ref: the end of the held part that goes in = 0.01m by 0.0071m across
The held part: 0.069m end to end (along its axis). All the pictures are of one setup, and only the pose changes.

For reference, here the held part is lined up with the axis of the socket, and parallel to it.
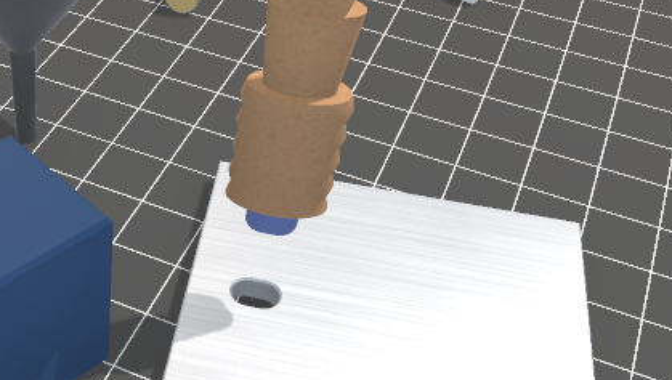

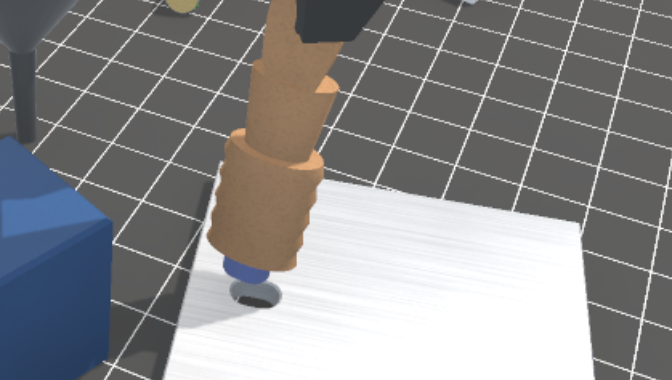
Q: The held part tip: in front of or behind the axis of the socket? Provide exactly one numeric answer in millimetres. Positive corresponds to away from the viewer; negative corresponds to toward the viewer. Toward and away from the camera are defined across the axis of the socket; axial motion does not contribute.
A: +1.4
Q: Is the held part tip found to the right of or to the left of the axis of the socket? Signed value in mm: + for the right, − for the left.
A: -3.0
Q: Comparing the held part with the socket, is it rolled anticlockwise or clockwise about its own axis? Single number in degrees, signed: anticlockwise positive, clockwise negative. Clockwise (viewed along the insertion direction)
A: -13
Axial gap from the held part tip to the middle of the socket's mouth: 4.7 mm

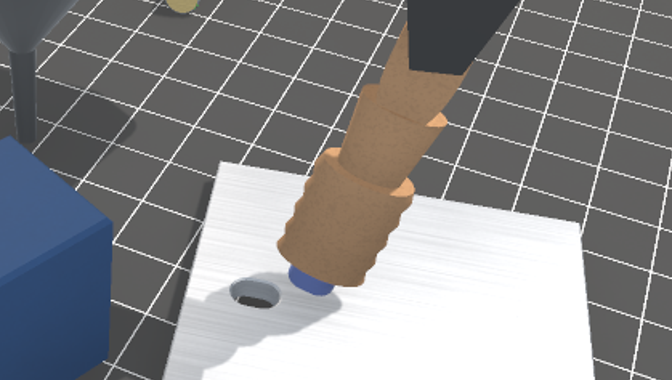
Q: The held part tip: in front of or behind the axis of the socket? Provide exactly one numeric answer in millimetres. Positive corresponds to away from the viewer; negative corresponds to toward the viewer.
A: +5.0
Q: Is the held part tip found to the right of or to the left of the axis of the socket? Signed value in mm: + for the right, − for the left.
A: +10.3
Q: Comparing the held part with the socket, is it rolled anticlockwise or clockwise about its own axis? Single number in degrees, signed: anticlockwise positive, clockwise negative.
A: -11
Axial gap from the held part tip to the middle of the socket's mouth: 1.9 mm

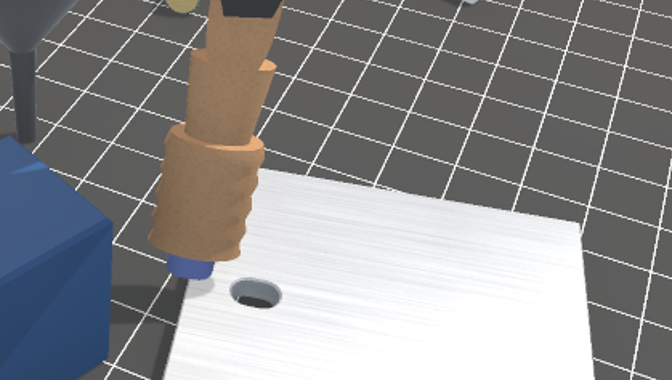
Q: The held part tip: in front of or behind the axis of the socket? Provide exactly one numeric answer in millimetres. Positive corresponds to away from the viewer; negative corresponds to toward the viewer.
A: +1.1
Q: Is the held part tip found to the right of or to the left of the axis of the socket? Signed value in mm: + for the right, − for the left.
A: -14.6
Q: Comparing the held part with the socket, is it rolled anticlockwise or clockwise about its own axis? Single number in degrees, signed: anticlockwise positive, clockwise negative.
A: +5
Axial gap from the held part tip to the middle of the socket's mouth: 2.8 mm

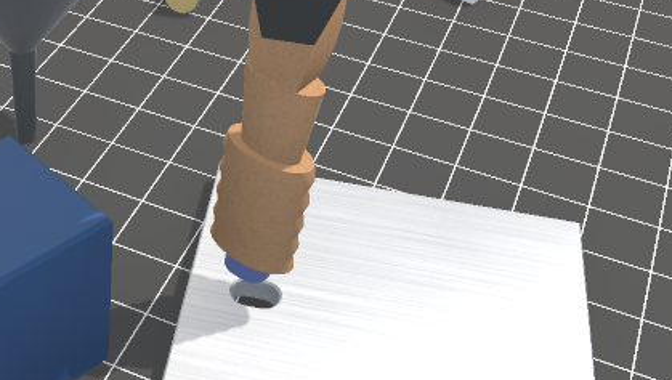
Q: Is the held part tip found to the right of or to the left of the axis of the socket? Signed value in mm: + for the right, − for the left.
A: -2.8
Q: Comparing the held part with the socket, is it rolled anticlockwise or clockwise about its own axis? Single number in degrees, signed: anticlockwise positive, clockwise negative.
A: -28
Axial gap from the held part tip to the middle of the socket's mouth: 6.9 mm

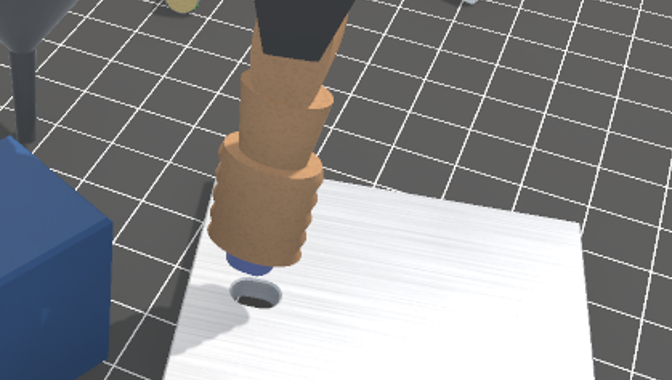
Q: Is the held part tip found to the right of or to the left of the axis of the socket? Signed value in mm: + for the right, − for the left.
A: -2.5
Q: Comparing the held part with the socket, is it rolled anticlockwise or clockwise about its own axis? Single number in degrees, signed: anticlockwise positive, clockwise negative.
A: -11
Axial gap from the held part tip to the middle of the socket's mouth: 9.3 mm
